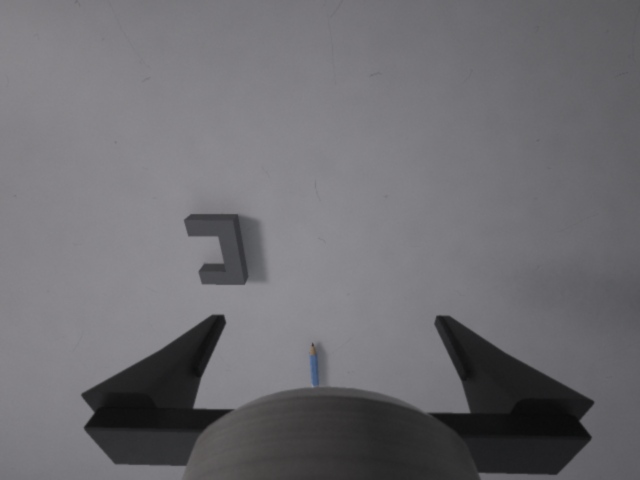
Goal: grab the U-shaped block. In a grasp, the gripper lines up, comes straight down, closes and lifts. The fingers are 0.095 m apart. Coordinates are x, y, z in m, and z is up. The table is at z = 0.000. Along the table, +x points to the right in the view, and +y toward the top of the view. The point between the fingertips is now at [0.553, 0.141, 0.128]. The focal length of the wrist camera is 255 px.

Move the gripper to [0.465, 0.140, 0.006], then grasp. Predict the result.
A finger catches its edge, and pushes it aside.

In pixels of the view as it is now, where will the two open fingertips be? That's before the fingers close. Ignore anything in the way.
[175, 214] and [281, 213]

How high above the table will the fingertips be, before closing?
0.006 m

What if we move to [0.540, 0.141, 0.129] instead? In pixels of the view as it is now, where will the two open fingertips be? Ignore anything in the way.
[195, 320] and [405, 321]

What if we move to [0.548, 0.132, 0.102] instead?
[235, 295] and [405, 296]

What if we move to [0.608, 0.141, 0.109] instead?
[341, 292] and [528, 293]

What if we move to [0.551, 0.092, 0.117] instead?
[242, 364] and [405, 365]
